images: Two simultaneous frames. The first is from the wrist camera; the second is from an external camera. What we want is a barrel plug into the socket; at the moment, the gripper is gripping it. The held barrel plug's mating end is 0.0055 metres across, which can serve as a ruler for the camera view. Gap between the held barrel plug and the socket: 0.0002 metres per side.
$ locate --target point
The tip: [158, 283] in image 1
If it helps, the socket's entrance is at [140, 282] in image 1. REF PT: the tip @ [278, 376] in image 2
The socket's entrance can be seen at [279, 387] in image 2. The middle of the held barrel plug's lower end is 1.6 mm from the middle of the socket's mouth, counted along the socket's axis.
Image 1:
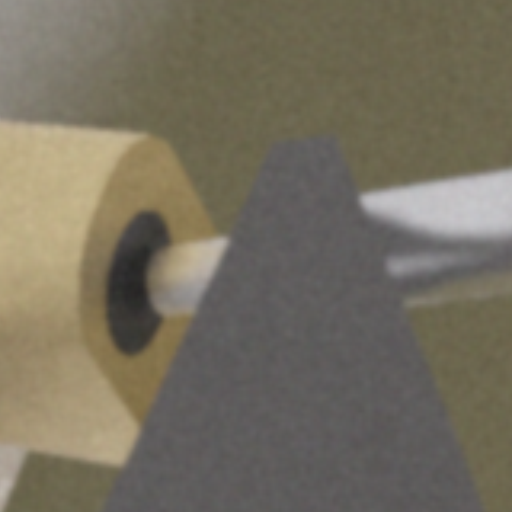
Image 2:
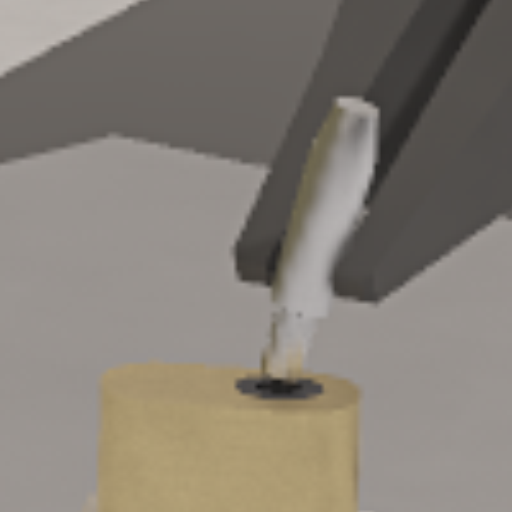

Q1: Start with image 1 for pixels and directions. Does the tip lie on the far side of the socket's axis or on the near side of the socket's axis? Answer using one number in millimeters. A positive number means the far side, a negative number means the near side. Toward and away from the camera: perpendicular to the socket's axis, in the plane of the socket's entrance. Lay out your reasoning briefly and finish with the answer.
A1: Image 1: tip at [158, 283], socket at [140, 282]
Image 2: tip at [278, 376], socket at [279, 387]
Let g be the gap along the axis, d the offset away from image 1's camera, and s the offset downward in image 1
s ≈ -0.1 mm
In image 1 it looks 1.5 mm out along the axis: 0.89 g + 0.45 d = 1.5
In image 2 it looks -0.1 mm across the axis (right is positive): -0.92 d - 0.39 s = -0.1
Solving: g = 1.6 mm, d = 0.2 mm
Final answer: 0.2

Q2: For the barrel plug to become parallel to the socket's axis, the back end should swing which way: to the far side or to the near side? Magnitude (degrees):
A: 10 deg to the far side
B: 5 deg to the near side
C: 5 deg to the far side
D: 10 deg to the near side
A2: A

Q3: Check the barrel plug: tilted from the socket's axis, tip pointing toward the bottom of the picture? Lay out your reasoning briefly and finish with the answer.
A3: Tip at [158, 283]
30 mm back along its center line: [485, 235]
If it were straight, that would be at [510, 328]
The difference has a component of 87.3 px toward the top of the picture
At about 13.67 px/mm, that's 87.3 / 13.67 = 6.4 mm
Its back end leans asin(6.4 / 30) = 12° that way, so its tip points toward the bottom of the picture
Final answer: yes

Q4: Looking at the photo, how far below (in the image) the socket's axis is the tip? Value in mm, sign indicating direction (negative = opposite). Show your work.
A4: Tip at [158, 283], socket at [140, 282]
Gap along the axis ≈ 1.6 mm
Pushed straight in, it lands at [141, 280]
Its miss has a component of 1.4 px toward the top of the picture
Scale that way ≈ 12.47 px/mm
Offset = 1.4 / 12.47 = 0.1 mm
Final answer: -0.1
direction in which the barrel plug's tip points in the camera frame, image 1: [-0.86, 0.24, 0.46]
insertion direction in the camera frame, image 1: [-0.93, -0.02, 0.37]
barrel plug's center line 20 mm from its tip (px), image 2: [317, 242]
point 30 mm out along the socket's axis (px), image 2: [283, 168]
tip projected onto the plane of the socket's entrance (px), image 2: [277, 388]
